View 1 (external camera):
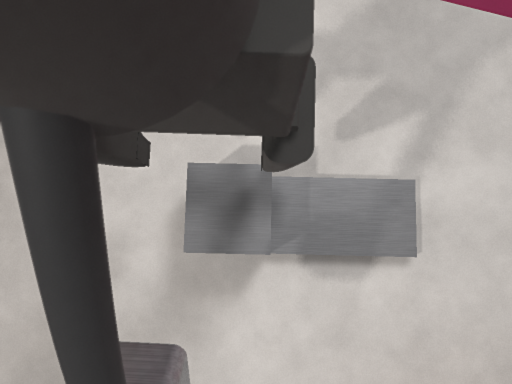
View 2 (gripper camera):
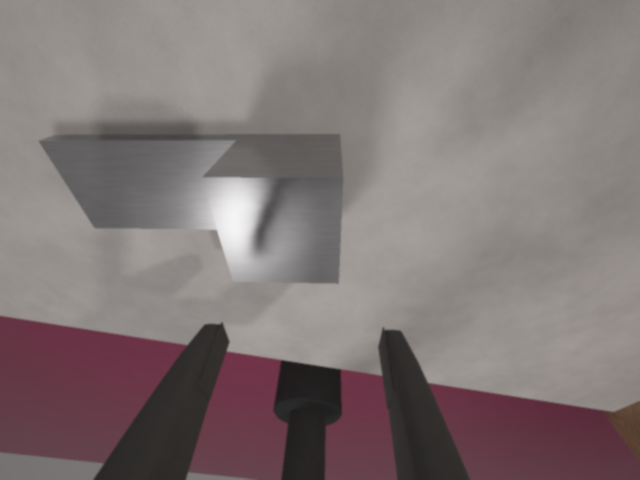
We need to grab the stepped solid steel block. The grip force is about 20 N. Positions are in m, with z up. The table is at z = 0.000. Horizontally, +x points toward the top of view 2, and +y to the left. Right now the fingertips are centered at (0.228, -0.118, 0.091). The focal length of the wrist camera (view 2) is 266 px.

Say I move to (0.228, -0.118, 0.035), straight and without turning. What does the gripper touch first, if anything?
The stepped solid steel block
